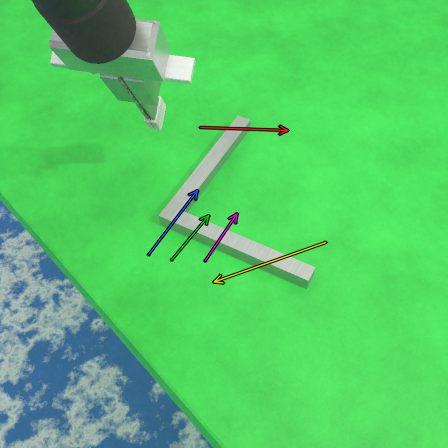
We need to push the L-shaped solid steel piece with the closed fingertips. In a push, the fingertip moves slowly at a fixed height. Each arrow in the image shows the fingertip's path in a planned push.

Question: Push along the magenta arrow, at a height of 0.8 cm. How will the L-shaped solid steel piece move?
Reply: It slides, and turns counterclockwise by about 15° (seen from above).
